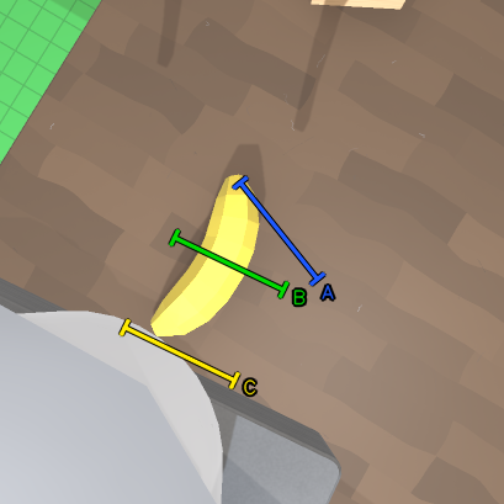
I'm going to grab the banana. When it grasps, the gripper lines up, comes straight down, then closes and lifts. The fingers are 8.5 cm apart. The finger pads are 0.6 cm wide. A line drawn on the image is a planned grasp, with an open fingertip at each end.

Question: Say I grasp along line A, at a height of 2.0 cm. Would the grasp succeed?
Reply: No.
